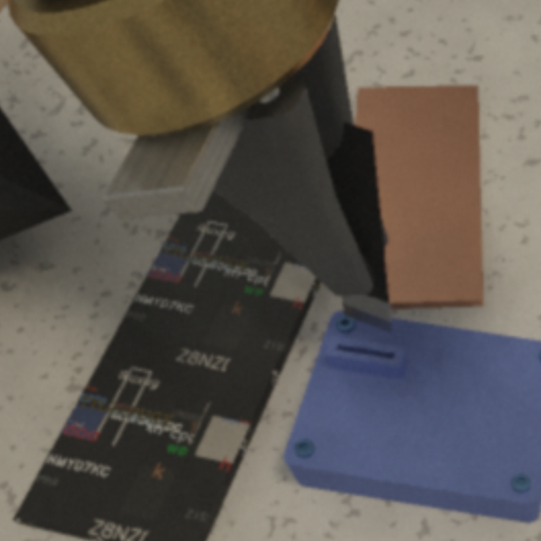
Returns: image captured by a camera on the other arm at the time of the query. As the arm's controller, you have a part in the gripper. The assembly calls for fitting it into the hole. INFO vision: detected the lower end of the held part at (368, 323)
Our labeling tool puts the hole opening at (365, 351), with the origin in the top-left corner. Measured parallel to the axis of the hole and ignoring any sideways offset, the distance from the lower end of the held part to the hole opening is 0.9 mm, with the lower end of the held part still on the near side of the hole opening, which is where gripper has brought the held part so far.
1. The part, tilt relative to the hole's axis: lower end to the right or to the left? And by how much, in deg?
9 degrees left
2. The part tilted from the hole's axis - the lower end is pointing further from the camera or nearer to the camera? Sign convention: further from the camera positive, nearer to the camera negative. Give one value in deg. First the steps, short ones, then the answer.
Lower end at (368, 323)
50 mm back along its center line: (347, 154)
If it were straight, that would be at (327, 192)
The difference has a component of 39.6 px further from the camera
At about 3.14 px/mm, that's 39.6 / 3.14 = 12.6 mm
Its rear end leans asin(12.6 / 50) = 15° that way, so its lower end points nearer to the camera
=> -15
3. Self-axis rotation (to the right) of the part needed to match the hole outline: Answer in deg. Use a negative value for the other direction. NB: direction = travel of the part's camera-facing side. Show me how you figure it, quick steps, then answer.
Across its lower end, its midline runs from (344, 314) to (391, 332)
Matched to the hole, that would run from (341, 318) to (395, 327)
So it's rolled about 17° to the left
=> 17
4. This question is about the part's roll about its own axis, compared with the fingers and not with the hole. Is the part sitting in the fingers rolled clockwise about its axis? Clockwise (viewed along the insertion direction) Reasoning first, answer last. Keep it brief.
Across its lower end, its midline runs from (344, 314) to (391, 332)
Square in the fingers, that would run from (341, 318) to (395, 327)
So it's rolled about 17° clockwise
=> Yes
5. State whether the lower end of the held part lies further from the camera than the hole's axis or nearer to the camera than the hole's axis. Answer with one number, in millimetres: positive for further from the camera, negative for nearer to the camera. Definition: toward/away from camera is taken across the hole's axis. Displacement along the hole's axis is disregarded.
8.4
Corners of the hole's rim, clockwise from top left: (337, 343), (395, 352), (393, 358), (335, 349)
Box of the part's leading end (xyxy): [344, 313, 392, 332]
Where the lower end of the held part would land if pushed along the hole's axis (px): (368, 325)
